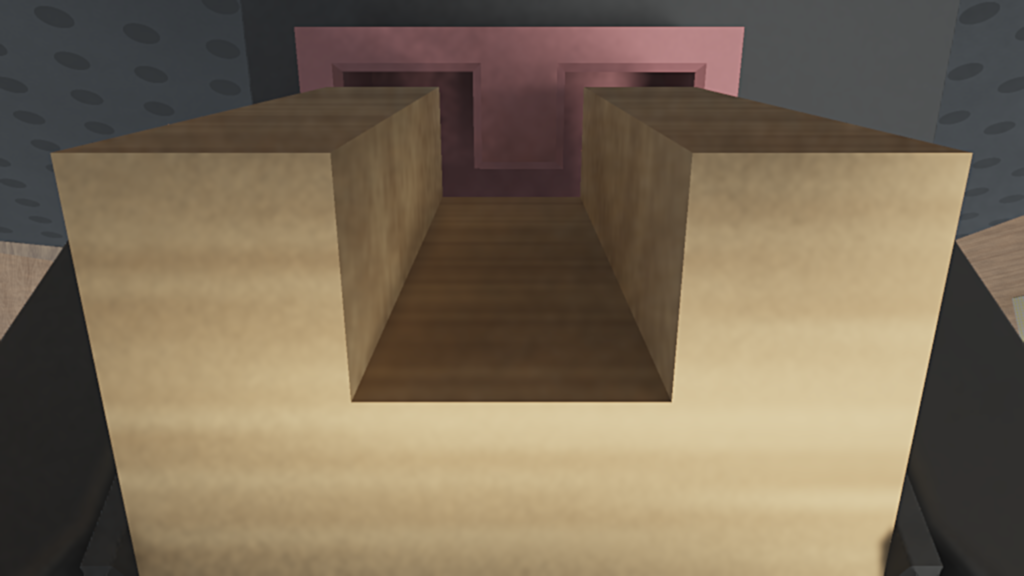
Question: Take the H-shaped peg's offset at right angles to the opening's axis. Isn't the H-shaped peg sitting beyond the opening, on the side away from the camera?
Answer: No
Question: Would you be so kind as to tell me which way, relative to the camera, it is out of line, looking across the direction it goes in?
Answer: Toward the camera
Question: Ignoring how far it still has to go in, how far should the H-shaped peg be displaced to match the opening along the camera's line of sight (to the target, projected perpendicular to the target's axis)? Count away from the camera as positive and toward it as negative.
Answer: +0.9 mm
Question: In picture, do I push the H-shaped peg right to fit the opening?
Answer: Yes
